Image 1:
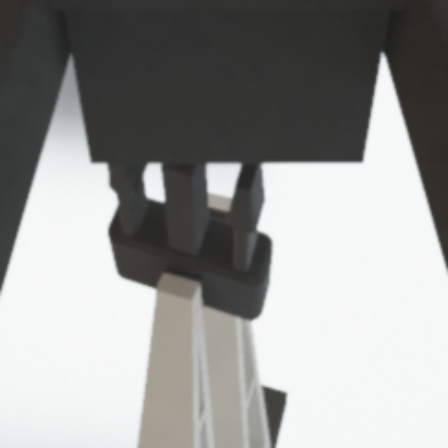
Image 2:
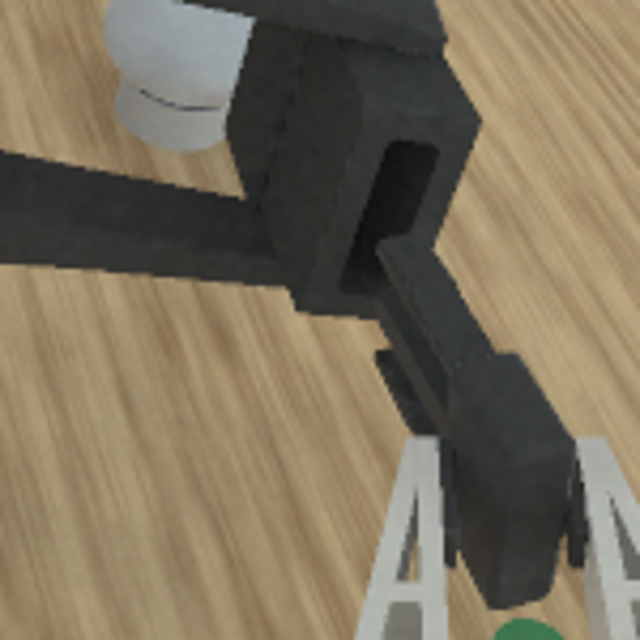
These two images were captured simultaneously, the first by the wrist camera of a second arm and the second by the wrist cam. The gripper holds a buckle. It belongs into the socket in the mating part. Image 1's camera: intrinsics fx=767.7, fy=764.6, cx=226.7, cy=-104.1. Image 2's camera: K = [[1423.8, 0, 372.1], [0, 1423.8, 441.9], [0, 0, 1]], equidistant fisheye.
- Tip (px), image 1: (183, 150)
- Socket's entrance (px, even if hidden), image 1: (227, 113)
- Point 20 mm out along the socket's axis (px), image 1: (227, 194)
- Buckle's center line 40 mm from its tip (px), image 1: (191, 262)
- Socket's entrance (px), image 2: (387, 221)
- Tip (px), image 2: (397, 299)
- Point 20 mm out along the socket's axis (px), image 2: (424, 305)
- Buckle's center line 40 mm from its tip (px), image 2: (511, 498)
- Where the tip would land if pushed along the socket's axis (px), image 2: (380, 258)
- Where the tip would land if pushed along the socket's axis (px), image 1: (181, 107)
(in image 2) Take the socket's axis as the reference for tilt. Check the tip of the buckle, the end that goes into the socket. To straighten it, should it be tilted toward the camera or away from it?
Away from it
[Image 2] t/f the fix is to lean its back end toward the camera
true
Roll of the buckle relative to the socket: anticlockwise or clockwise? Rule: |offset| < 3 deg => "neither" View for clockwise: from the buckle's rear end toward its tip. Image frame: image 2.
Anticlockwise
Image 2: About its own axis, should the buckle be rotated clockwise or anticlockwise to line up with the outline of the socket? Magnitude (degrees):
Clockwise, 17.0 deg
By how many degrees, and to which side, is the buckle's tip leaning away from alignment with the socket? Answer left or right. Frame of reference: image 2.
5.1 degrees, left
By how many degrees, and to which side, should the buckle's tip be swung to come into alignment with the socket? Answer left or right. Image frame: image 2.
5.1 degrees, right
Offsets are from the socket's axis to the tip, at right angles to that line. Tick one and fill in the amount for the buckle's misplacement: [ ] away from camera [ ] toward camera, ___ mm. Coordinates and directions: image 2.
Away from camera, 6 mm
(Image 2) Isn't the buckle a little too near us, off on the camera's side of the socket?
No
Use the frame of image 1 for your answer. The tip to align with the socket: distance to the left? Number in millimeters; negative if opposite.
-7
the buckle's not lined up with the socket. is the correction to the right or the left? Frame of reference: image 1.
to the right
